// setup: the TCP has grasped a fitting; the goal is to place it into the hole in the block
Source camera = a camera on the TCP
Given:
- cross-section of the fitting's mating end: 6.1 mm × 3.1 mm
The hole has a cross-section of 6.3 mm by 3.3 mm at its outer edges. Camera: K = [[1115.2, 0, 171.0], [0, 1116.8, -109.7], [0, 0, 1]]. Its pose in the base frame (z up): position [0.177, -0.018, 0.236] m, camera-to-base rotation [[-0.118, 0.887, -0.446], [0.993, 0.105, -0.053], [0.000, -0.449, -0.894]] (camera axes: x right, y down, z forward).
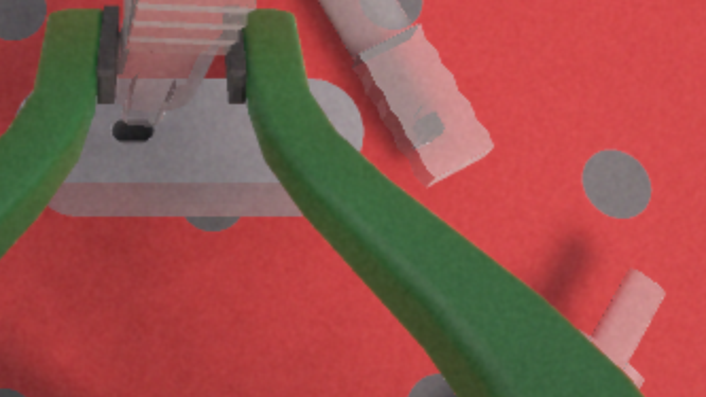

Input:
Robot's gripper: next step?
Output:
Swing the fitting's upper end 7 deg left, pivoting on its leading end. Move the fitting 2 mm left and 1 mm down in the image. Then slide it straight in.
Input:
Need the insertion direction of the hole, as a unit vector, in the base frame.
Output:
[0.00, 0.00, -1.00]
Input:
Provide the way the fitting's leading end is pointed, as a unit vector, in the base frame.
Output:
[0.01, -0.12, -0.99]
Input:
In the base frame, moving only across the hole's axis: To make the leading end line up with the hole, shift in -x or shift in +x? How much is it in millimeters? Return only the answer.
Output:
1 mm +x
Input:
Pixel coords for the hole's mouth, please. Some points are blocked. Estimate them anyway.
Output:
[132, 129]
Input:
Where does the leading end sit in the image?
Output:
[142, 115]
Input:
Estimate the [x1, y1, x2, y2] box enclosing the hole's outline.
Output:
[111, 119, 153, 140]
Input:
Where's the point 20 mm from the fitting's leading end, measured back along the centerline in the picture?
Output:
[156, 76]
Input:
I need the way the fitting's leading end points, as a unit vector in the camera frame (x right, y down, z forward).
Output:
[-0.12, 0.44, 0.89]
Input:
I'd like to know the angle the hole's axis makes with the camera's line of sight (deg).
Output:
15
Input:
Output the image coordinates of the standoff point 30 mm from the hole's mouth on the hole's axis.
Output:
[125, 69]
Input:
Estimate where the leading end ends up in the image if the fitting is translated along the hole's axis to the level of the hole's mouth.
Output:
[142, 123]
